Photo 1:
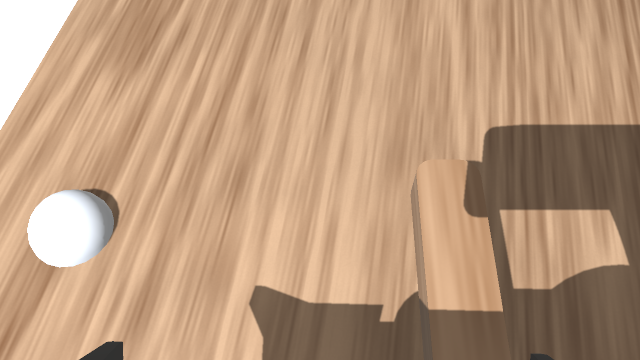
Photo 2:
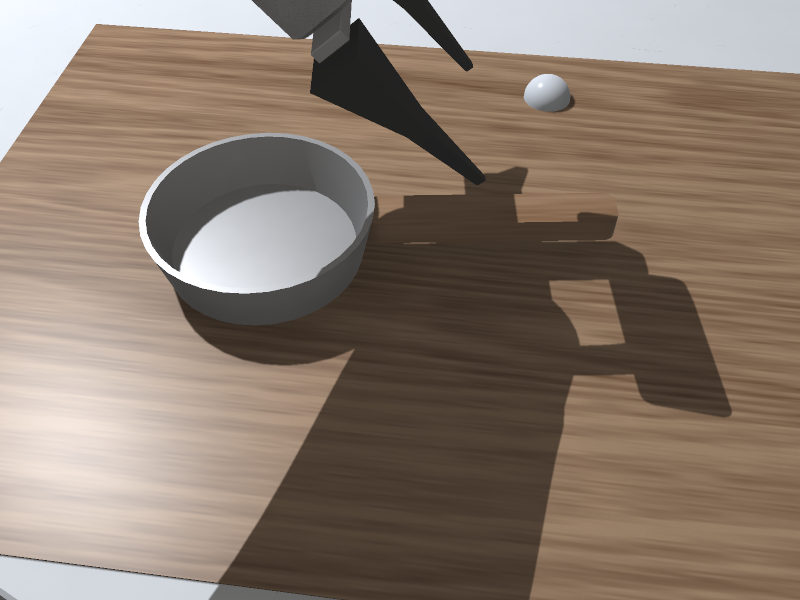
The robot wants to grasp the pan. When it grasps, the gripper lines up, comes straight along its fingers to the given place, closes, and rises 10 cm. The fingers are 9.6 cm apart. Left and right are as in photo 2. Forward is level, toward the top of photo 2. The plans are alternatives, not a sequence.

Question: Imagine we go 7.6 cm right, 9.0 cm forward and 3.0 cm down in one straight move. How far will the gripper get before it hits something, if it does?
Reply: All the way

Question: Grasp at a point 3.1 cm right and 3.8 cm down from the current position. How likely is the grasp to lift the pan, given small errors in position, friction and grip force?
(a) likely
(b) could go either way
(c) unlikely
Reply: c

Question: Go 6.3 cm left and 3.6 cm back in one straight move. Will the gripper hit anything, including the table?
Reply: No

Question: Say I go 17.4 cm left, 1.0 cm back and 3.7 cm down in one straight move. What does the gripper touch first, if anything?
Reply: The pan

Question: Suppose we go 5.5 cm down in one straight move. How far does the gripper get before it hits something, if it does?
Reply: About 2.5 cm

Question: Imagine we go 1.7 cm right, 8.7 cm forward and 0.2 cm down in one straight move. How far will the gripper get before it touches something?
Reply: All the way
